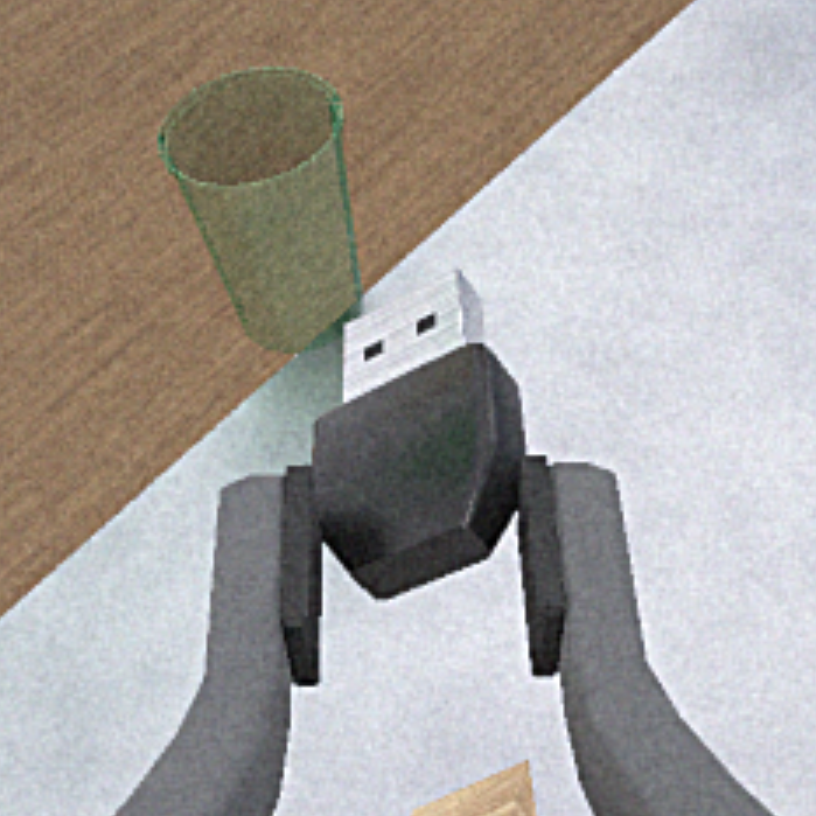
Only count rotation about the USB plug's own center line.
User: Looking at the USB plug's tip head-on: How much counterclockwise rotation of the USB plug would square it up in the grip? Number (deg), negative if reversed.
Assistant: 31
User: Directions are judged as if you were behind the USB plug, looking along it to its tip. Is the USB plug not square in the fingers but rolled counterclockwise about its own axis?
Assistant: Yes
